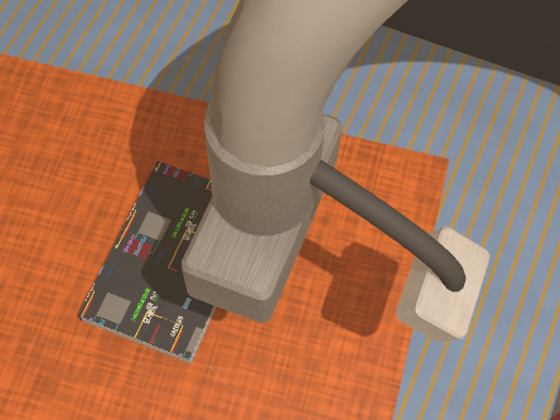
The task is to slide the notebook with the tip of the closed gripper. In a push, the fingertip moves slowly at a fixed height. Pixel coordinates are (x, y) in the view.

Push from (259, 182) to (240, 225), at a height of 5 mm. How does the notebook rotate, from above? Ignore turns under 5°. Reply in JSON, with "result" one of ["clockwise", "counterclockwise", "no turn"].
{"result": "clockwise"}
